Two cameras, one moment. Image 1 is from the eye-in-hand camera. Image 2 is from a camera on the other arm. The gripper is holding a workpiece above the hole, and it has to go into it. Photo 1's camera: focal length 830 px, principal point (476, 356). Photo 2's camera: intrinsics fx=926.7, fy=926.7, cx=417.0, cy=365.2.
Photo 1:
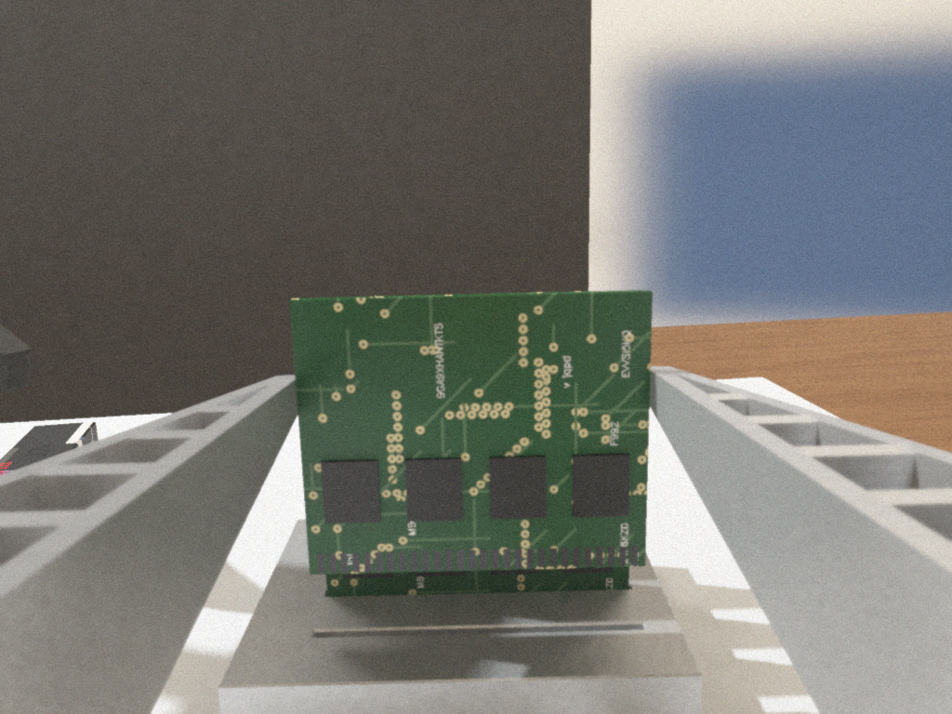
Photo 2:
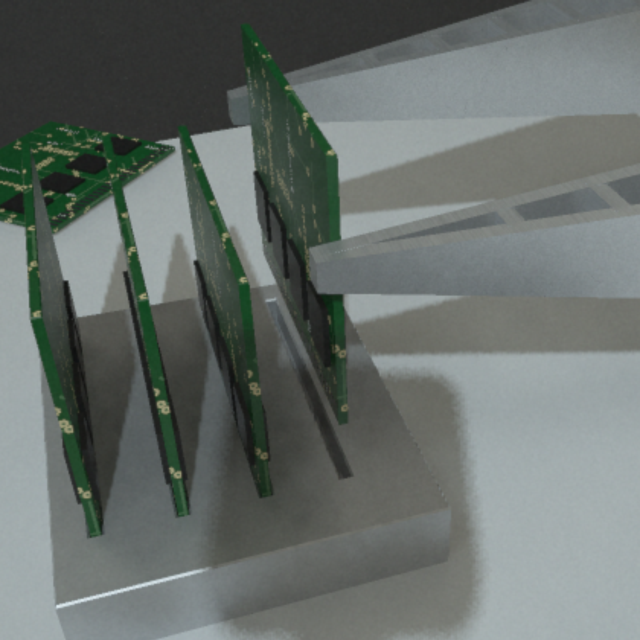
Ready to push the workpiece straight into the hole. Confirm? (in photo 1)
Yes. It's lined up and straight, so push it straight in.
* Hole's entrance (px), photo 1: (479, 629)
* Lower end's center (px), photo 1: (477, 568)
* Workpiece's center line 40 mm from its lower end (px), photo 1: (472, 344)
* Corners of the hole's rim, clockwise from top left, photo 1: (317, 630), (640, 622), (642, 628), (315, 636)
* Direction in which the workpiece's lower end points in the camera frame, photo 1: [0.02, 0.97, 0.23]
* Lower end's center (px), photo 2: (300, 329)
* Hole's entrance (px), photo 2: (304, 377)
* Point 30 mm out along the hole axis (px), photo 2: (295, 244)
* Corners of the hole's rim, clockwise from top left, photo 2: (267, 301), (276, 300), (350, 473), (339, 476)
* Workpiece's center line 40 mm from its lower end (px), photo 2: (285, 128)
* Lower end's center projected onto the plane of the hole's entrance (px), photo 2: (304, 377)
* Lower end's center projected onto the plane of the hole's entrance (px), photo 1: (479, 629)
